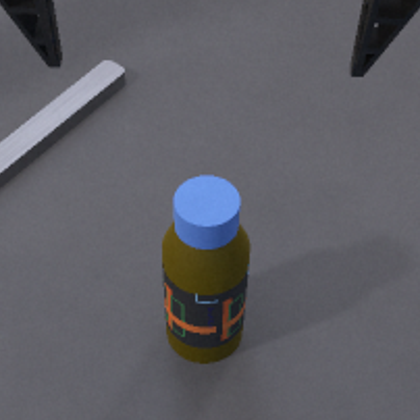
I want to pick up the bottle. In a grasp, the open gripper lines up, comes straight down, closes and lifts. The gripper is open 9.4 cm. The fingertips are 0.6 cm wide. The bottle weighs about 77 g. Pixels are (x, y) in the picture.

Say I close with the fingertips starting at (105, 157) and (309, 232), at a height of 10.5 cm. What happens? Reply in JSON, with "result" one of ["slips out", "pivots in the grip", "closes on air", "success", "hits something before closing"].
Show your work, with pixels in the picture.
Way in: clear.
Between the pads: nothing. They close 0.4 cm short of it.
Answer: {"result": "closes on air"}
